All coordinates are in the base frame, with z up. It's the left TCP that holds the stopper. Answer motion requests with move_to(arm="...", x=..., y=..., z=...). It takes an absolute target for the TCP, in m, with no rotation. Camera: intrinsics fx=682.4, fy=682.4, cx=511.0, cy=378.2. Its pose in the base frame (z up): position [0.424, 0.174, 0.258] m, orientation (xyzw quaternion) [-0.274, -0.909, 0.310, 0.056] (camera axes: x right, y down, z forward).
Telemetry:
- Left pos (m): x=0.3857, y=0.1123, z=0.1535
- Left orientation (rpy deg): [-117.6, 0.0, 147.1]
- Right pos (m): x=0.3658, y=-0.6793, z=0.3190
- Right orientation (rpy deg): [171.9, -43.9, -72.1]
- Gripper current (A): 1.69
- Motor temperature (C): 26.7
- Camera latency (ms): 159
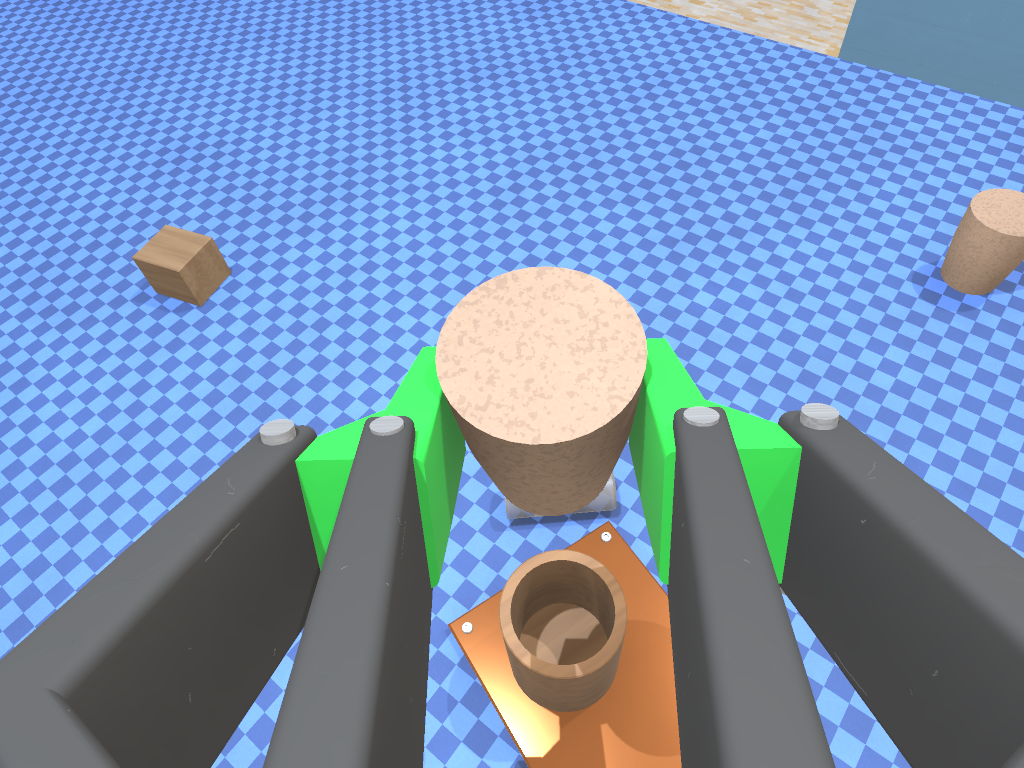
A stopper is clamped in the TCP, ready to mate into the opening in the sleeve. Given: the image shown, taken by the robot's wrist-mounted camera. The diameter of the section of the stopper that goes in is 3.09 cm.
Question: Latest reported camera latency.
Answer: 159 ms
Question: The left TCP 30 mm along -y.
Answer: move_to(arm="left", x=0.3857, y=0.0823, z=0.1535)
